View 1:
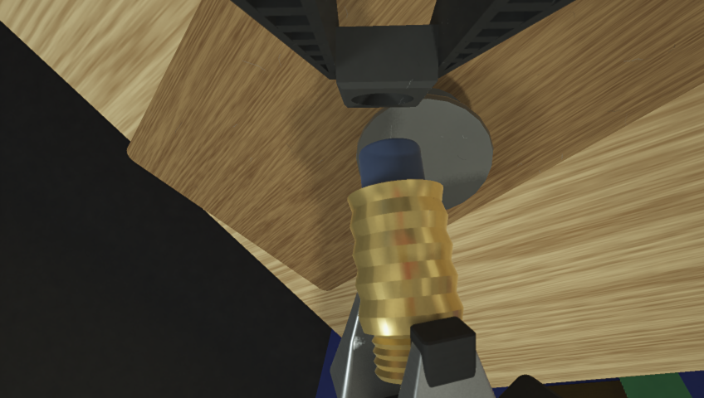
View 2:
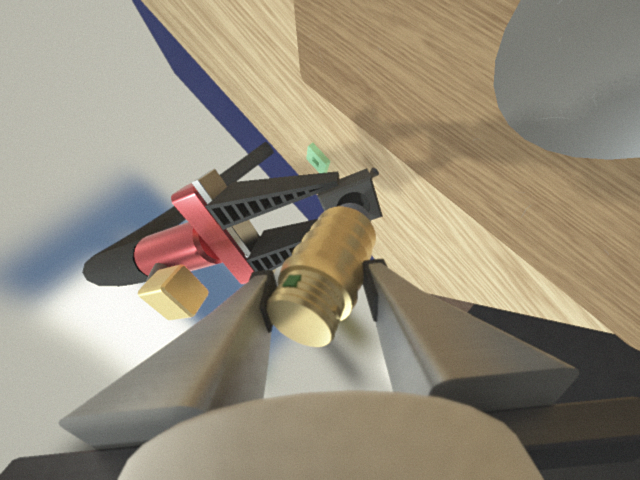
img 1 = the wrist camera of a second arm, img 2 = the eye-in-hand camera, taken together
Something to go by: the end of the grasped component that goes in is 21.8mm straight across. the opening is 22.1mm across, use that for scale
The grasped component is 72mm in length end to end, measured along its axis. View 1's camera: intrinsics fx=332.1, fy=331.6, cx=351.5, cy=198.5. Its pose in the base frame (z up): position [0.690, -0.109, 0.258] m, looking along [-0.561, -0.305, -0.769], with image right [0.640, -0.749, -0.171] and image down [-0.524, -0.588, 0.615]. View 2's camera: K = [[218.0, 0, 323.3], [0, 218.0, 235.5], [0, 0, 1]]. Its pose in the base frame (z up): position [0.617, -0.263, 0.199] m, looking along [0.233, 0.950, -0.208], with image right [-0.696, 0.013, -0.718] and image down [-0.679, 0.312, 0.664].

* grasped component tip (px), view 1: (388, 150)
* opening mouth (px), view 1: (382, 99)
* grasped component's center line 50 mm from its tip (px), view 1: (407, 296)
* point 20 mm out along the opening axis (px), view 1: (382, 156)
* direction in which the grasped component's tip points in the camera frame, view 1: [-0.09, -0.96, 0.26]
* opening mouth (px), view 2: (353, 207)
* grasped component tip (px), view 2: (352, 219)
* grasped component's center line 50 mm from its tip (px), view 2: (321, 279)
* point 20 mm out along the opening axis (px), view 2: (357, 223)
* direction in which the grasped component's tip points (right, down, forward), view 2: [0.36, -0.55, 0.76]
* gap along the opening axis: 1.81 cm
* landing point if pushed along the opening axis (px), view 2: (349, 205)
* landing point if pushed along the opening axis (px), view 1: (389, 98)

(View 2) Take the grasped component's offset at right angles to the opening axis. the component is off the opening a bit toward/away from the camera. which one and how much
toward, 2.1 mm

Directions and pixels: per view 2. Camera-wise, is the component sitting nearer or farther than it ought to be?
nearer

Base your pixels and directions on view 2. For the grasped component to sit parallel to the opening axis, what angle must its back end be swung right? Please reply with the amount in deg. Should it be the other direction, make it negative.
+21

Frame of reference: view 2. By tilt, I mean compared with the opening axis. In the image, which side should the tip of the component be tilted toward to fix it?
Left
